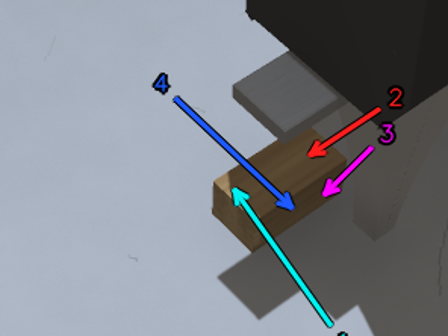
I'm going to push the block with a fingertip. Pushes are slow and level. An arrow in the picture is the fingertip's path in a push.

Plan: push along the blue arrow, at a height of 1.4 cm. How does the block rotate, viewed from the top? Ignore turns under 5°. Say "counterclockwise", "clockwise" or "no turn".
counterclockwise
